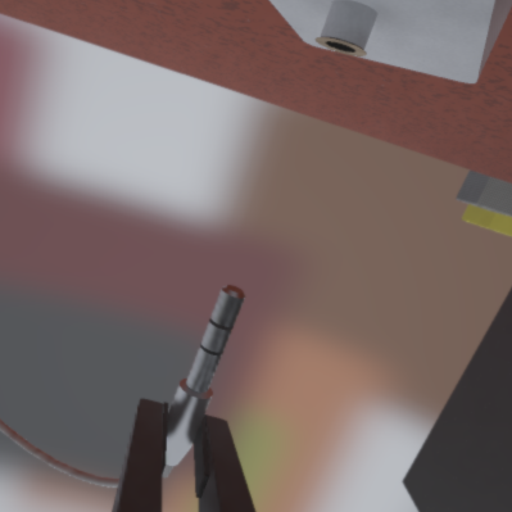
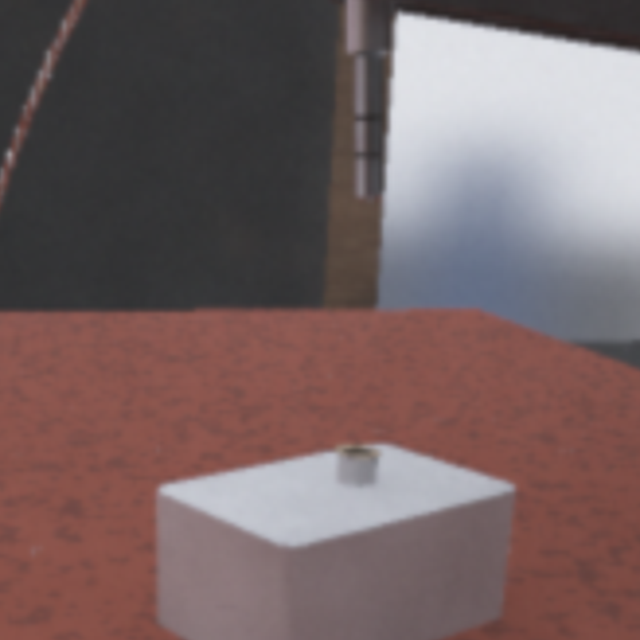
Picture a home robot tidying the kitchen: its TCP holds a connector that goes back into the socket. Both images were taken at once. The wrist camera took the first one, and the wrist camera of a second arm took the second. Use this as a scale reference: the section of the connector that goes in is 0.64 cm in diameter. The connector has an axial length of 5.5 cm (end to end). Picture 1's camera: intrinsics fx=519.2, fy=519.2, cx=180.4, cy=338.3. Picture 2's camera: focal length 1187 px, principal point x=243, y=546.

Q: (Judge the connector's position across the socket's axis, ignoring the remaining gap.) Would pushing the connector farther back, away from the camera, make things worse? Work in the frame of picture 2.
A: Yes
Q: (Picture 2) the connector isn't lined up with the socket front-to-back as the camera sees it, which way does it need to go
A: forward, toward the camera
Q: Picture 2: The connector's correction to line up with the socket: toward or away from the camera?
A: Toward
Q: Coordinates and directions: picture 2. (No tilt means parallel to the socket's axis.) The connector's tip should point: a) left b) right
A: a
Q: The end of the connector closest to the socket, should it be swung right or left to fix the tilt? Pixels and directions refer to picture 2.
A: It should be swung left.
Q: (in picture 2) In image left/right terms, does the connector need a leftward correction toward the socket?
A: No
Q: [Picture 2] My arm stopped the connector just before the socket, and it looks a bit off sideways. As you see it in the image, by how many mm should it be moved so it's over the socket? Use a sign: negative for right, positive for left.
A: -1 mm
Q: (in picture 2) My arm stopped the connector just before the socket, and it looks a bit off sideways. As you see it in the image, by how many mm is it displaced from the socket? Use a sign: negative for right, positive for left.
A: +1 mm
